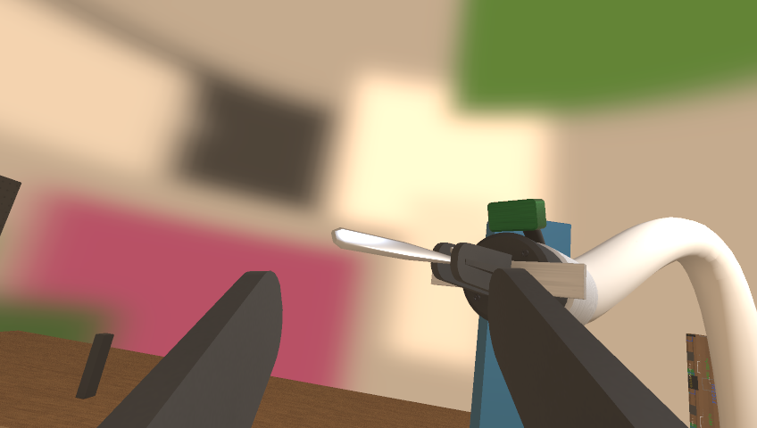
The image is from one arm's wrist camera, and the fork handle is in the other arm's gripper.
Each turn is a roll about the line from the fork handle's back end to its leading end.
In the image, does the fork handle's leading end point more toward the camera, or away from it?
Toward
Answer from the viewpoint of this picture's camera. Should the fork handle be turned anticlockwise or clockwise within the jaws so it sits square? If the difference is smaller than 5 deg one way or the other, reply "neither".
Clockwise
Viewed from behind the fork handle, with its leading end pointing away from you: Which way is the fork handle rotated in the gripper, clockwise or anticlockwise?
Clockwise
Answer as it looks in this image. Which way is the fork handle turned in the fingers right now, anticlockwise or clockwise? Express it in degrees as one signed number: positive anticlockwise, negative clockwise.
28
